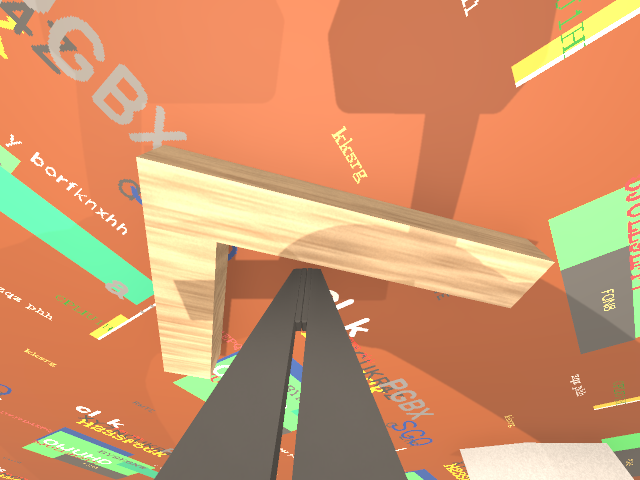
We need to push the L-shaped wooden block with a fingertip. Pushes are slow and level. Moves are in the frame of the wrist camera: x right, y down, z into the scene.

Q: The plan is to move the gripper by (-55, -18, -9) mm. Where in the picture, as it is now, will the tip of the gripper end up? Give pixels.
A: (170, 230)

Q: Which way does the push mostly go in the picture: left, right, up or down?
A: left

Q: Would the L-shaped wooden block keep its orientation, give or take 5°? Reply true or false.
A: true

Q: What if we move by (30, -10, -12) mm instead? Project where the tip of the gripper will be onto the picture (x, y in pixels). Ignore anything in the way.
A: (381, 250)

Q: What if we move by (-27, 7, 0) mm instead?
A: (245, 287)

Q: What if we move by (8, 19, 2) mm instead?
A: (325, 314)

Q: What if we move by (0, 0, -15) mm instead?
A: (305, 277)
